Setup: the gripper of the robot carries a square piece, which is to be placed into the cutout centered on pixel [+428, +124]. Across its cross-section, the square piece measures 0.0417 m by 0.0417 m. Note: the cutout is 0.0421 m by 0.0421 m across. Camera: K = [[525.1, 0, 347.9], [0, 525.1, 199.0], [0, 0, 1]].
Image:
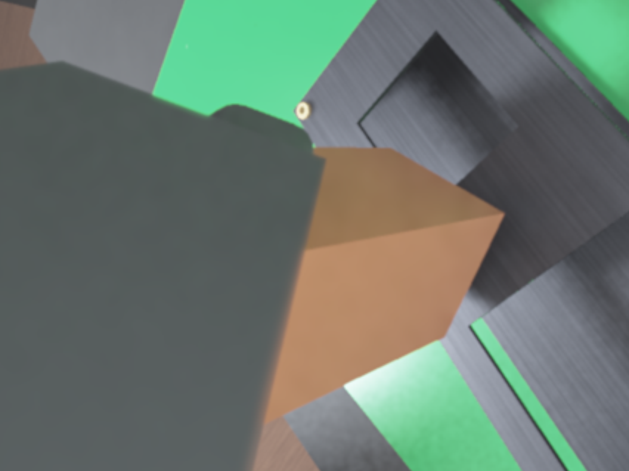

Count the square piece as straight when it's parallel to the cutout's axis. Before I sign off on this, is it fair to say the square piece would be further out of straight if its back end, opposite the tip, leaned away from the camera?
Yes

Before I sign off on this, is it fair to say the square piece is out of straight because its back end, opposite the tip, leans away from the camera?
Yes

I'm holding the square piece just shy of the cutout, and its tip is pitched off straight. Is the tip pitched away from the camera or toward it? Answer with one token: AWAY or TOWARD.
TOWARD

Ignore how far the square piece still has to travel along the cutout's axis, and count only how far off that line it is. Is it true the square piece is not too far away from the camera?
Yes

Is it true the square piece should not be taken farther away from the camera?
No

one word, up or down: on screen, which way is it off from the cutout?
down

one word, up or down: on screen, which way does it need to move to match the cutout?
up

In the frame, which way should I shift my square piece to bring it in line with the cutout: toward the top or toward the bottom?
top

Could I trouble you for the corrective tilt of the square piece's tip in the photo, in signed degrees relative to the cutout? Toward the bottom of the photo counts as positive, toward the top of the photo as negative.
+2°

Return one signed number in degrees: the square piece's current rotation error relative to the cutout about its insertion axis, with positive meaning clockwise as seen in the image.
-23
